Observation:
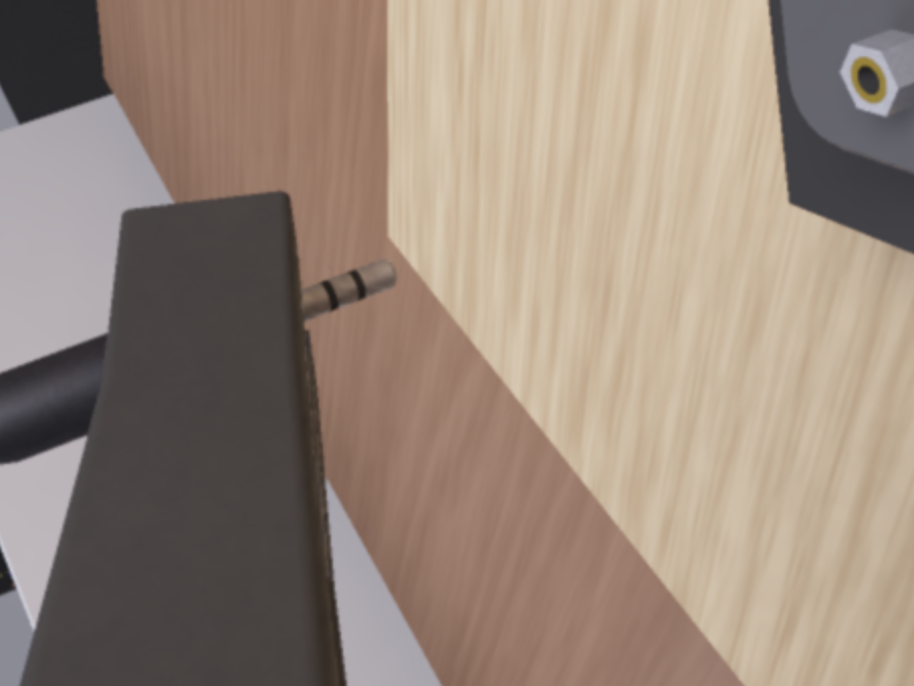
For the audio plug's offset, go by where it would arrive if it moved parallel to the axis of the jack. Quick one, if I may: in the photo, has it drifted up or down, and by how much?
Down, 1.1 mm

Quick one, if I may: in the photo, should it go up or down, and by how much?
Up, 1.1 mm

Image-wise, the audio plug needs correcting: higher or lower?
Higher
